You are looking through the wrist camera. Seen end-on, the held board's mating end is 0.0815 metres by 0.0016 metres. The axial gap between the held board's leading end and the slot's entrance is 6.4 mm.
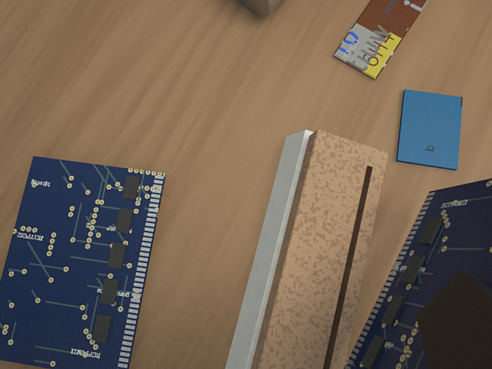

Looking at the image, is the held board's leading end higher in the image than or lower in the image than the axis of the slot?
lower
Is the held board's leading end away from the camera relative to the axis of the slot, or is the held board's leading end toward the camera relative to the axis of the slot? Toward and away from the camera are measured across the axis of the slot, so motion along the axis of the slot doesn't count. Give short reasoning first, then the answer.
Leading end at [382, 293], slot at [346, 275]
Gap along the axis ≈ 6.4 mm
Pushed straight in, it lands at [373, 291]
Its miss has a component of 28.6 px away from the camera
Scale that way ≈ 2.67 px/mm
Offset = 28.6 / 2.67 = 10.7 mm
Final answer: away
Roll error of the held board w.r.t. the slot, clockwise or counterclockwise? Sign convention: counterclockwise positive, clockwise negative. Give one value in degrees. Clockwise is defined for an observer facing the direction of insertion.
-16
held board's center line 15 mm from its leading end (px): [407, 298]
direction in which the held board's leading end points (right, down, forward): [-0.19, 0.15, 0.97]
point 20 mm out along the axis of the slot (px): [374, 280]
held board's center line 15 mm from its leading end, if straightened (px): [407, 298]
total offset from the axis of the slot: 11.3 mm
